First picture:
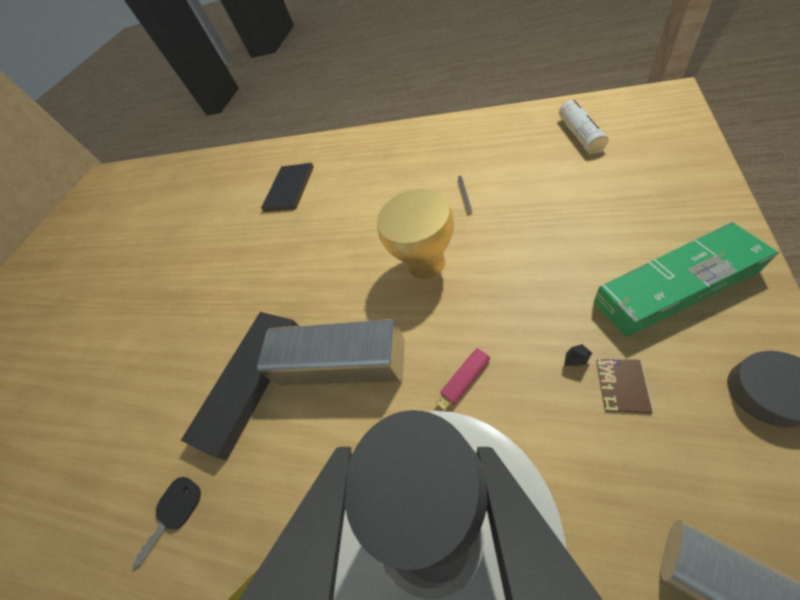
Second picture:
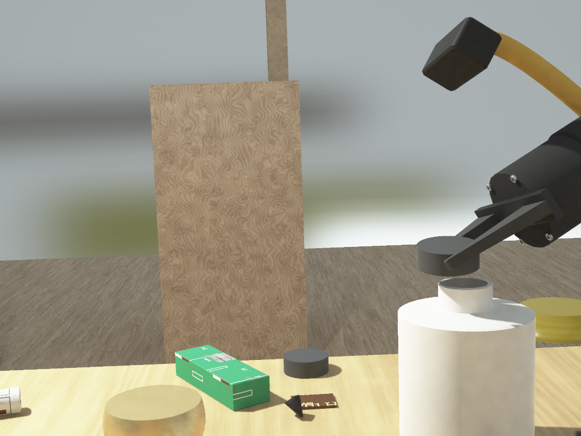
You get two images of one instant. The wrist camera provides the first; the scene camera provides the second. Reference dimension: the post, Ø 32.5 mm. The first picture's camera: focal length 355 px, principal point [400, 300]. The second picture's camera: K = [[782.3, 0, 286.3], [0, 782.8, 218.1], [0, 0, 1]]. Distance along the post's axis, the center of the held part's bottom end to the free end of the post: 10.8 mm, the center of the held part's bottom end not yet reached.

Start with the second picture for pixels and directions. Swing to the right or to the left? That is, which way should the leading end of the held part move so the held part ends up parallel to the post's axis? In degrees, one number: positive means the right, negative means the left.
0

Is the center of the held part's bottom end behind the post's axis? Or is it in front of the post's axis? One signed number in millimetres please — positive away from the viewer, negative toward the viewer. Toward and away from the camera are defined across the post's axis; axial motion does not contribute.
-3

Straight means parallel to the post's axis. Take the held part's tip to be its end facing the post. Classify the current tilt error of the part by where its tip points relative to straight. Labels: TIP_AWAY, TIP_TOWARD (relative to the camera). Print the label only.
TIP_AWAY

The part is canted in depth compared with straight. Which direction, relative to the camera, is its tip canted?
Away from the camera

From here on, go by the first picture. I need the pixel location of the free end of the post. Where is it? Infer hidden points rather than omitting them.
[426, 532]

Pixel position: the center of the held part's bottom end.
[423, 488]

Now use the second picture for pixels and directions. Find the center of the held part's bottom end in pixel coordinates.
[448, 266]

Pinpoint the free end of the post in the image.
[465, 282]

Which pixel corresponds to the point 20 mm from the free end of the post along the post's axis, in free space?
[465, 250]

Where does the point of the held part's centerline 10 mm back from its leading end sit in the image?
[447, 250]

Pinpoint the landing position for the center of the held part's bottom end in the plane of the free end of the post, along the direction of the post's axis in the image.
[448, 283]

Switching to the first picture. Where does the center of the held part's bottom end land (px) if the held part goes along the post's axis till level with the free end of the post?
[429, 492]
